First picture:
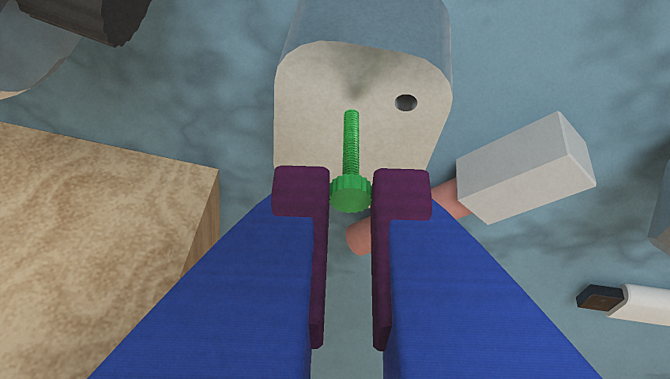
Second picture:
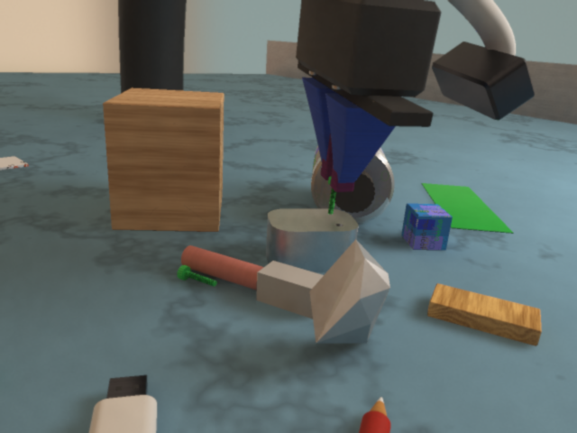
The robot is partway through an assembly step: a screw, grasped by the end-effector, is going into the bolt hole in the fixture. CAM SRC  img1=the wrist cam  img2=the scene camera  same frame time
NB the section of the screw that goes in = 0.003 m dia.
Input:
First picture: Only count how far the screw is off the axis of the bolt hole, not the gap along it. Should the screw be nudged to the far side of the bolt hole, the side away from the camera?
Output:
No

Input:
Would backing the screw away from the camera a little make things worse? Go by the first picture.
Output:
Yes

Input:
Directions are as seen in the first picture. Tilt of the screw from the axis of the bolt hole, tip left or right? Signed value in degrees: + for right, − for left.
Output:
-5.6

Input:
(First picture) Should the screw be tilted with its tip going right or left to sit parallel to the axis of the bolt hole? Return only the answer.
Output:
Right

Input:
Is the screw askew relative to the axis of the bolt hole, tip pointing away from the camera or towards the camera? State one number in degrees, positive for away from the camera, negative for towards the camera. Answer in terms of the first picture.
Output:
0.3
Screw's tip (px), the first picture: (351, 114)
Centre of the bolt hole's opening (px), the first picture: (405, 102)
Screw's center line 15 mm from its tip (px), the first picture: (350, 174)
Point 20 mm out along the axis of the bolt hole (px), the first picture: (401, 184)
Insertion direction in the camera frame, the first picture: [0.13, -0.79, 0.60]
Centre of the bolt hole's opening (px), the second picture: (339, 225)
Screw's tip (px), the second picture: (330, 213)
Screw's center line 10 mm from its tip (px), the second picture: (332, 196)
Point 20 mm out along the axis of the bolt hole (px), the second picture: (342, 189)
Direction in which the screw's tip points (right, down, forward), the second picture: [-0.09, 0.90, 0.43]
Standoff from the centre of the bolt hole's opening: 3 mm
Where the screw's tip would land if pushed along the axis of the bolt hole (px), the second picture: (329, 218)
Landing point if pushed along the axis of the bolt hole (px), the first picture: (353, 103)
